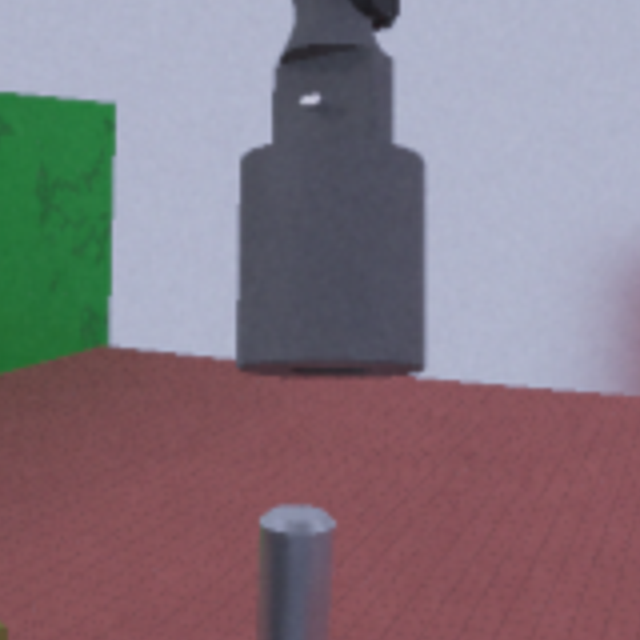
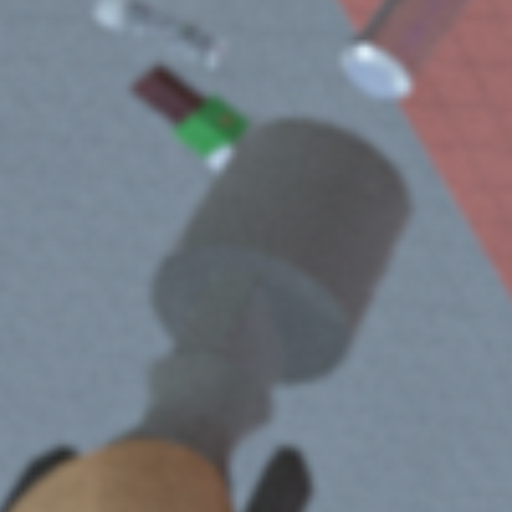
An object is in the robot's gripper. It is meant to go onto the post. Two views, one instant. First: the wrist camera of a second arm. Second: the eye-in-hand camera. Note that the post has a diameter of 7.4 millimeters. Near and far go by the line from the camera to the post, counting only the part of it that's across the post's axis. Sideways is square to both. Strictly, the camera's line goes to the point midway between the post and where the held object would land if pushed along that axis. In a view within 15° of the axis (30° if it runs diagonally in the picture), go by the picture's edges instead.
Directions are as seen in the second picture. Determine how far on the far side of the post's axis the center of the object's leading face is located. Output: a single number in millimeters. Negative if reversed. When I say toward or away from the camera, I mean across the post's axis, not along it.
1.1
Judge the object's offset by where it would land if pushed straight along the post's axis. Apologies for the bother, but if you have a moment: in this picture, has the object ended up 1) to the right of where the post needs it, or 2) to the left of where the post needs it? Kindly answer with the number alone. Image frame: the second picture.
1
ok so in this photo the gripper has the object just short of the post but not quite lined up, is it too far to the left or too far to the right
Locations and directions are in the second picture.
too far to the right
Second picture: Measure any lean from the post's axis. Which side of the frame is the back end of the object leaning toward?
Right
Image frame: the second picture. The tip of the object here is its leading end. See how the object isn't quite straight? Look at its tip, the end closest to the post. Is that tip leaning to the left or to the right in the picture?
Left
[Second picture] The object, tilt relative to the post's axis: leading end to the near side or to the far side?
Far side
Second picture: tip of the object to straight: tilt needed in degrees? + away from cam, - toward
-15°
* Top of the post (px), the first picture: [297, 513]
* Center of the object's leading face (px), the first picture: [331, 371]
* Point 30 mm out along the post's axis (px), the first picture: [310, 202]
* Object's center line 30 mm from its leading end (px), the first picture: [332, 68]
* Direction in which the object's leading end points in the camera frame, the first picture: [-0.01, 0.98, -0.19]
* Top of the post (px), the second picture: [371, 78]
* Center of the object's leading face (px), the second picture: [322, 187]
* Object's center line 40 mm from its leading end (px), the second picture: [168, 472]
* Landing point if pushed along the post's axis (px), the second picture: [388, 96]
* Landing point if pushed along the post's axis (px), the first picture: [324, 514]
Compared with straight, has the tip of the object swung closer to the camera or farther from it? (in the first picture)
closer
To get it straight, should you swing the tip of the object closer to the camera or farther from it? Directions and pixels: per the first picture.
farther
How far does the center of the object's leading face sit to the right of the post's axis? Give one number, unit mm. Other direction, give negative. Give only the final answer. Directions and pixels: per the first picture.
2.6
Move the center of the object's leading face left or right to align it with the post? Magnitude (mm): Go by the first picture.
Left, 2.6 mm
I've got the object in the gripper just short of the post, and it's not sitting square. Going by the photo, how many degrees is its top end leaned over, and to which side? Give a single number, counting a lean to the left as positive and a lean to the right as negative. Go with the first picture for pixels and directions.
2°
